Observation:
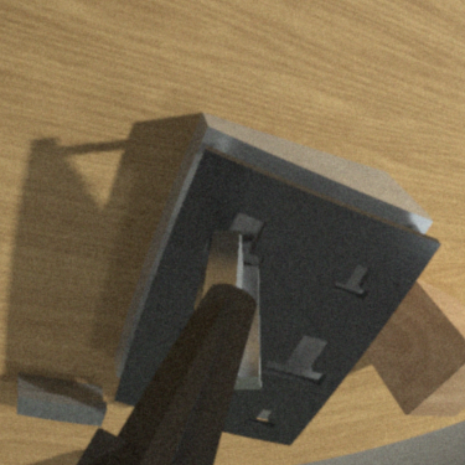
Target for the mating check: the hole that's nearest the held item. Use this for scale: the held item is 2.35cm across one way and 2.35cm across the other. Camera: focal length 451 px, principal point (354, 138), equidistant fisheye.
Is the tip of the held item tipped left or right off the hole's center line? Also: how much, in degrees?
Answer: 0 degrees
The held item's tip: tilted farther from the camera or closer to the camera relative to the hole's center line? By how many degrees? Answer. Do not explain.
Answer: 1 degree closer
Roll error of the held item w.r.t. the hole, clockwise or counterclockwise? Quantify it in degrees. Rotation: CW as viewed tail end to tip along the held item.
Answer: 25 degrees counterclockwise
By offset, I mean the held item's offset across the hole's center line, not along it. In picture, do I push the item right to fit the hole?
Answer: Yes
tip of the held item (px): (229, 255)
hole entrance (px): (240, 241)
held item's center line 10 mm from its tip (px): (227, 270)
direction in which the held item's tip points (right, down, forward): [-0.17, -0.35, 0.92]
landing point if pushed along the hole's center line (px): (230, 241)
